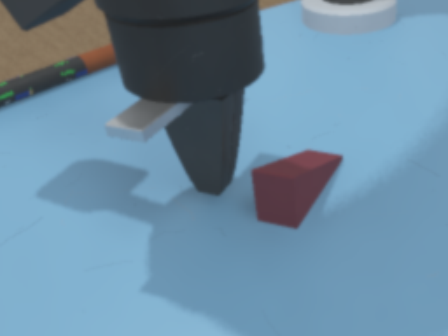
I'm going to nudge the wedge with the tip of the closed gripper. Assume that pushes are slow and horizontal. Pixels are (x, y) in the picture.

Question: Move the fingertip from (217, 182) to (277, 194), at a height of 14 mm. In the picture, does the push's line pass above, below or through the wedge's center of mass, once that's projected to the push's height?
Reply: Below it

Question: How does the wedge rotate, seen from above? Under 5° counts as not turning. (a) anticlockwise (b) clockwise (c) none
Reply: a
